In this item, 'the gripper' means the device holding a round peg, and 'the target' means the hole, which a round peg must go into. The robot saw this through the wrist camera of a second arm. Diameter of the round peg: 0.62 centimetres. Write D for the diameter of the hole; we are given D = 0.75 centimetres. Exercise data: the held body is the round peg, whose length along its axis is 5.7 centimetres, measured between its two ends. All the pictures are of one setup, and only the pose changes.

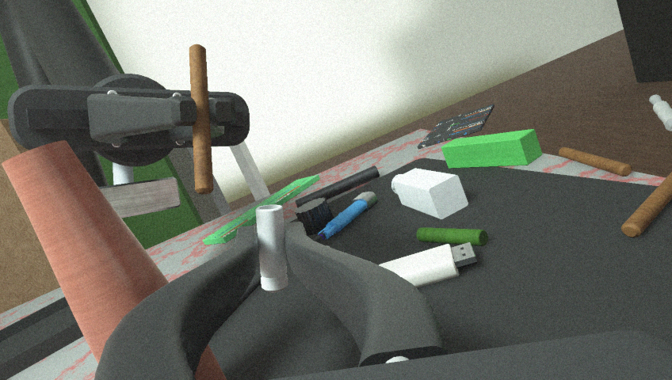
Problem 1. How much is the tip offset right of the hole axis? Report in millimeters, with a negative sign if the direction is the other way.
-22.5
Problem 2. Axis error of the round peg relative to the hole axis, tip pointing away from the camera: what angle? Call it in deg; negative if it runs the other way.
-23
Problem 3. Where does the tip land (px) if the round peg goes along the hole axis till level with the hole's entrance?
(207, 217)
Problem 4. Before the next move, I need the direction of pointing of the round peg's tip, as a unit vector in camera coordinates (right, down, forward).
[0.12, 0.97, -0.22]

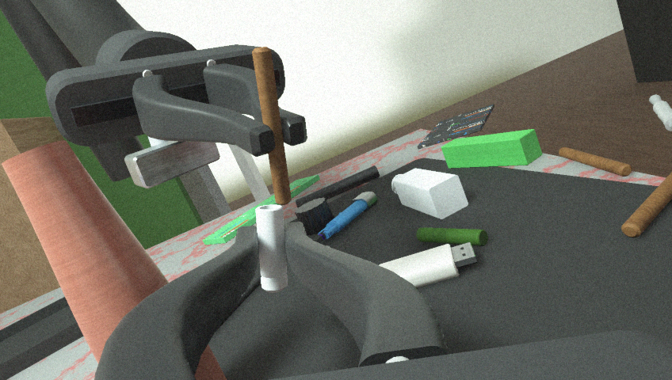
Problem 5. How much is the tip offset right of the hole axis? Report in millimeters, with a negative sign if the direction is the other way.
5.7
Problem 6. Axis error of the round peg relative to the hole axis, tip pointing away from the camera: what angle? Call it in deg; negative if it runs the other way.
16
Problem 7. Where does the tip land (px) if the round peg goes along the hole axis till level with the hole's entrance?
(284, 206)
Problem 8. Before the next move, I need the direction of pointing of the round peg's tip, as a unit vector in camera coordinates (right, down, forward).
[0.08, 0.90, 0.43]

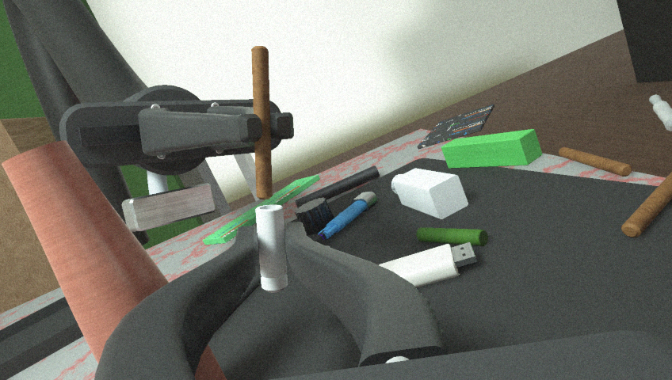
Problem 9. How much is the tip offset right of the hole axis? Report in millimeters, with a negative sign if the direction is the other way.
-1.5
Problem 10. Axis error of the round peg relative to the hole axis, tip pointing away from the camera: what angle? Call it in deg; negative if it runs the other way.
1
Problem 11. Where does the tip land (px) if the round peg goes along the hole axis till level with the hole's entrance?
(265, 205)
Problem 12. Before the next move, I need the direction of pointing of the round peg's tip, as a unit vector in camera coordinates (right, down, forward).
[0.00, 0.99, 0.17]
